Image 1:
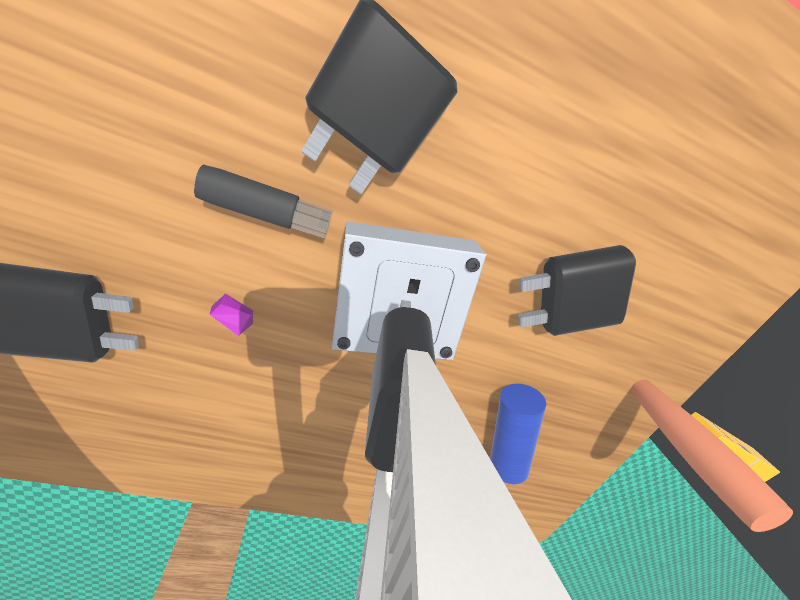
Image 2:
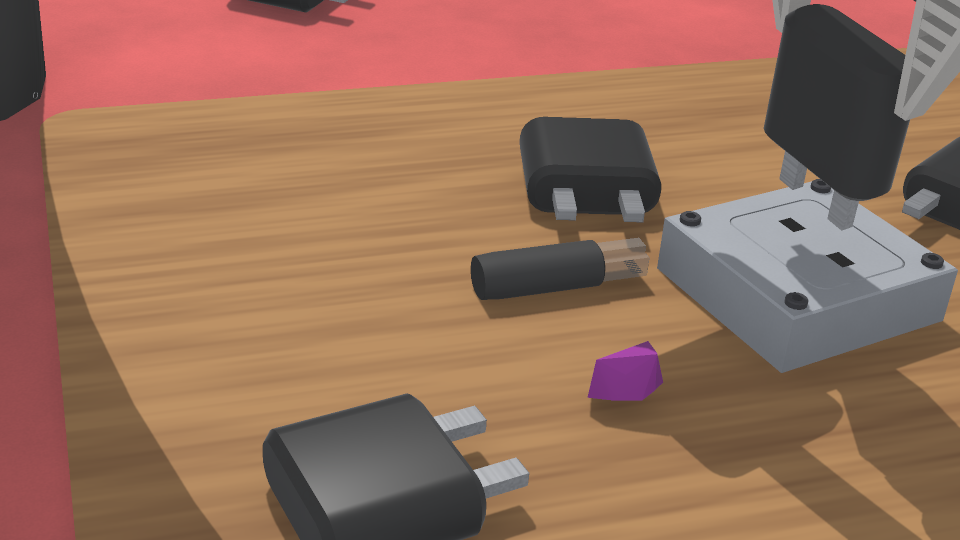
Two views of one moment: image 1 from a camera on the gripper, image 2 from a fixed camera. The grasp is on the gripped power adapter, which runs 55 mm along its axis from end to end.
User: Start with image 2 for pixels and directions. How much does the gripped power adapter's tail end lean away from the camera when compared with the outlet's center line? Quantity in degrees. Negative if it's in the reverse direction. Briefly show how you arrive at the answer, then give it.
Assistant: If it were straight, the gripped power adapter would be seen about 62° from end-on
It's seen about 55° from end-on
Its tail end leans 62 - 55 = 7° towards the camera, so its leading end points away from the camera
Answer: -7
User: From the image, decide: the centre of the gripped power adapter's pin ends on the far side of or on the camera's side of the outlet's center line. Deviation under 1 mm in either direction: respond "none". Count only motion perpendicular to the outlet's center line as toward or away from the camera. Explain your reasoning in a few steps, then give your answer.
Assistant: Image 2: leading end at x=814, y=203, outlet at x=815, y=241
Image 1: leading end at x=399, y=326, outlet at x=409, y=306
Let g be the gap along the axis, d the offset away from image 2's camera, and s the offset to the right in image 2
s ≈ -2.7 mm
In image 2 it looks 10.8 mm out along the axis: 0.87 g + 0.49 d = 10.8
In image 1 it looks -6.0 mm across the axis (right is positive): 0.94 d + 0.34 s = -6.0
Solving: g = 15.5 mm, d = -5.4 mm
Answer: camera's side
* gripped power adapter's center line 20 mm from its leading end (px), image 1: x=399, y=357
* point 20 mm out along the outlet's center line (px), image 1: x=414, y=330
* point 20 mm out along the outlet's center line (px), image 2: x=828, y=183
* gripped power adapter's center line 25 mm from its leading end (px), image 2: x=831, y=132
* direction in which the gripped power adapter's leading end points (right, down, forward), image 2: [-0.03, 0.77, 0.63]
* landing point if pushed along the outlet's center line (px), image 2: x=804, y=248
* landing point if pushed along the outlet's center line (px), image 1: x=396, y=308
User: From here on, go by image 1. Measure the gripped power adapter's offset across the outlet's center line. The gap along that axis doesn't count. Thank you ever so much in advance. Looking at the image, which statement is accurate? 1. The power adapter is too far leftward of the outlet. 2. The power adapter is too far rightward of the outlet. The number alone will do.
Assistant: 1
